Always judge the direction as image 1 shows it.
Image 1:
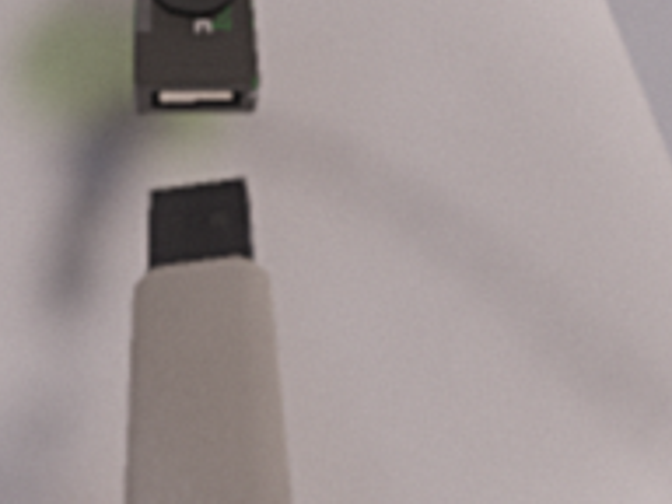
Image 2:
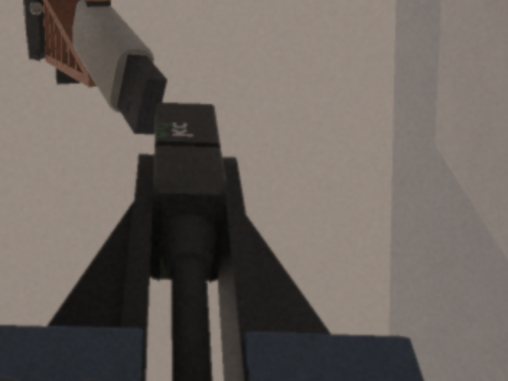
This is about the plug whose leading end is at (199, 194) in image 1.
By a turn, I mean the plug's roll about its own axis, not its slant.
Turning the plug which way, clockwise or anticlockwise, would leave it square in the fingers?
Clockwise
